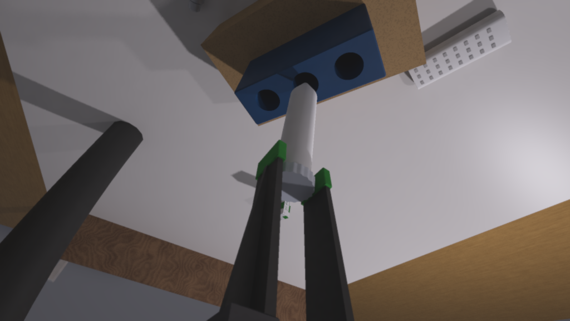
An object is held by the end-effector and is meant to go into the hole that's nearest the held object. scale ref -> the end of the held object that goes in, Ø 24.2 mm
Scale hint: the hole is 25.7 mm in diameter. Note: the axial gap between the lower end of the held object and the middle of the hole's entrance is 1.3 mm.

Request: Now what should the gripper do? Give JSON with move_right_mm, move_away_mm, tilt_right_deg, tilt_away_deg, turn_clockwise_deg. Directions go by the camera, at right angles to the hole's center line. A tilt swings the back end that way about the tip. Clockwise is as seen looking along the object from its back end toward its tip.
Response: {"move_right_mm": -0.2, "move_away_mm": 0.0, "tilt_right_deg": 0, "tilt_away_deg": 0, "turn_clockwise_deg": 0}

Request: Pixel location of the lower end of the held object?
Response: x=305, y=85

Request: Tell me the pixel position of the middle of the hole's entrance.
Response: x=305, y=84

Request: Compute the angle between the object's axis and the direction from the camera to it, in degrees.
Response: 29°

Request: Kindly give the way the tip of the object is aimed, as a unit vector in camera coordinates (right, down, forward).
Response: [0.14, -0.70, 0.70]

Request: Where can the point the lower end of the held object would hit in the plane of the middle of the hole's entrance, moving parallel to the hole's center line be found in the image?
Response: x=305, y=84

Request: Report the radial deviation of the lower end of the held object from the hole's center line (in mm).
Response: 0 mm
